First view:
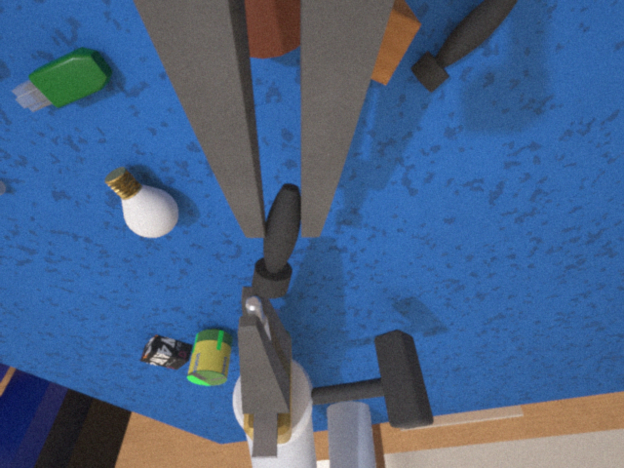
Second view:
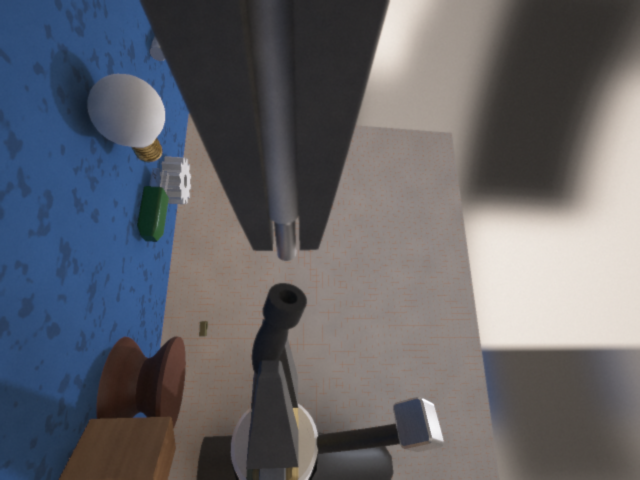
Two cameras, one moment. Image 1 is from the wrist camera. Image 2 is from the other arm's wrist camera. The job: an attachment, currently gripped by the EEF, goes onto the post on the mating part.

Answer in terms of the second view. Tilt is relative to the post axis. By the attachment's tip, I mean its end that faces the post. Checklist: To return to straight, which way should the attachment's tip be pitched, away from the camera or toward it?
The tip should be pitched 11° toward the camera.
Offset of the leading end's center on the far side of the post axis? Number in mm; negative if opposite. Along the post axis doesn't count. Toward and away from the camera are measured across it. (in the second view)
-9
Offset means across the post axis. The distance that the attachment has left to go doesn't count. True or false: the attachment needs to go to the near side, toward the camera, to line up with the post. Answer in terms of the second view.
False
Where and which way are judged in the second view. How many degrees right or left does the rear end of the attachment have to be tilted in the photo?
19° right.
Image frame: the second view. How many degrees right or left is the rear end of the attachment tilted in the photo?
19° left.
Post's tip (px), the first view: [253, 301]
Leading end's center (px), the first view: [270, 285]
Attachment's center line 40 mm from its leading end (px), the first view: [286, 207]
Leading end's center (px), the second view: [288, 296]
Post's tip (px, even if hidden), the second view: [286, 255]
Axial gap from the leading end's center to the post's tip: 15 mm
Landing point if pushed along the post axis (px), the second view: [286, 274]
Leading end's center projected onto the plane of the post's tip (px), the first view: [272, 301]
